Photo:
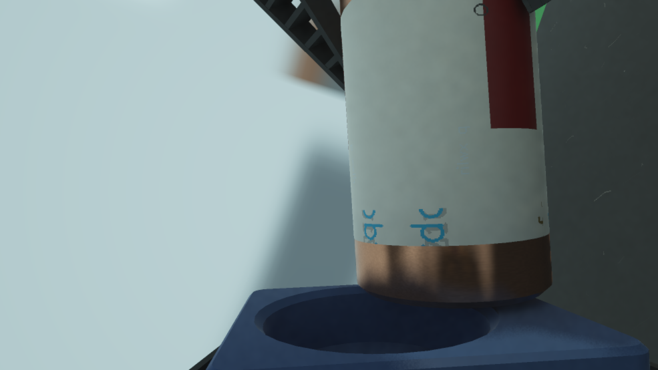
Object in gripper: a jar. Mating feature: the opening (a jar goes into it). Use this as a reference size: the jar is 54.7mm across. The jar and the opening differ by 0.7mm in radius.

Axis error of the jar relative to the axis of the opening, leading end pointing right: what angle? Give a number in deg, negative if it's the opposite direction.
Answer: +1

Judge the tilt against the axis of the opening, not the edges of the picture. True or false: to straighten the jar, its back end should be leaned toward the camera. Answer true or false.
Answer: false

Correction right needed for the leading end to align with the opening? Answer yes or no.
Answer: No

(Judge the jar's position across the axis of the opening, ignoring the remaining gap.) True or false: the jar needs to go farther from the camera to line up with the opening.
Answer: False

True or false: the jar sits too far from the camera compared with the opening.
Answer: True
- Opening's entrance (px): [372, 310]
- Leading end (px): [448, 283]
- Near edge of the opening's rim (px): [359, 349]
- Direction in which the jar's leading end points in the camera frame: [0.06, 1.00, -0.01]
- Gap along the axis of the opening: 2 mm
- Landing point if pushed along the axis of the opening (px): [448, 292]
